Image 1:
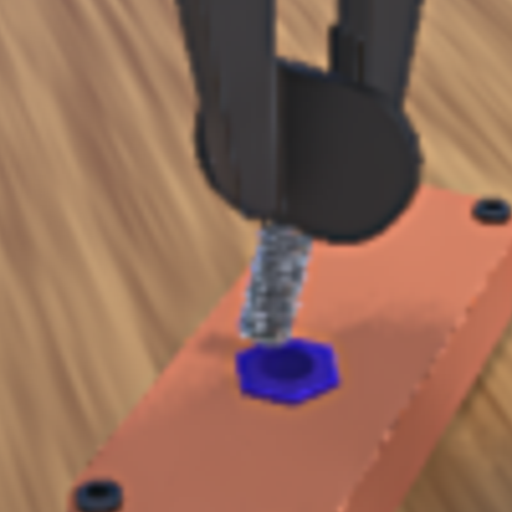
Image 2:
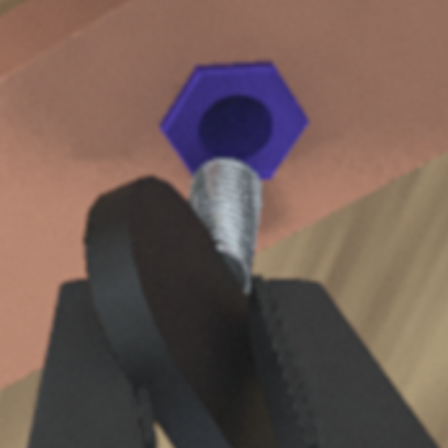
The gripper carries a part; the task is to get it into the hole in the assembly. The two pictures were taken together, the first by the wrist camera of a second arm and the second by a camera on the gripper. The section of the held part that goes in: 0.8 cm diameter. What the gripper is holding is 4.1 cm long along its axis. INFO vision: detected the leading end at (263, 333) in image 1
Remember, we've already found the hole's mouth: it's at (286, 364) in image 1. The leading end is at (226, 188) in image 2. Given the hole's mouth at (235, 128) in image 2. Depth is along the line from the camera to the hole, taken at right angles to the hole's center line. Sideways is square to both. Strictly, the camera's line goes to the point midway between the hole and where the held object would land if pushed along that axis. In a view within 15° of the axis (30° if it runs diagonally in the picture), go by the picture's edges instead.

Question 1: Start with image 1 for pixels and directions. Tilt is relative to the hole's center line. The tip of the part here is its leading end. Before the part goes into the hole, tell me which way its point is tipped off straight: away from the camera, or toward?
Toward
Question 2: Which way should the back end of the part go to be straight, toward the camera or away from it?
Toward the camera, by 8°.
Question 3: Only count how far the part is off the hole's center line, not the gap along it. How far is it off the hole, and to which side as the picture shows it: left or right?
3.3 mm to the left
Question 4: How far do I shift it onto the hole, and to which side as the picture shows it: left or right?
3.3 mm to the right
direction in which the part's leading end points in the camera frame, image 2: [0.26, -0.39, 0.88]
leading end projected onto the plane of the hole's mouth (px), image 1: (263, 339)
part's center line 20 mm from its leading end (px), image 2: (209, 288)
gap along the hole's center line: 1.1 mm
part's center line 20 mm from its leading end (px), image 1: (292, 209)
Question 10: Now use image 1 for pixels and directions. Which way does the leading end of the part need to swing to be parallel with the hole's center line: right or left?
right
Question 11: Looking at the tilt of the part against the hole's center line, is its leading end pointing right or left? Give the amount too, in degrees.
left, 13°
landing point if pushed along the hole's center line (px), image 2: (225, 183)
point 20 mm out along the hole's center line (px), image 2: (273, 226)
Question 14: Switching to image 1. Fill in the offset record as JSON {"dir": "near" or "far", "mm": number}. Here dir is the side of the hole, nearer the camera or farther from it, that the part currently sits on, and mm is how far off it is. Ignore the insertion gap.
{"dir": "far", "mm": 6.3}
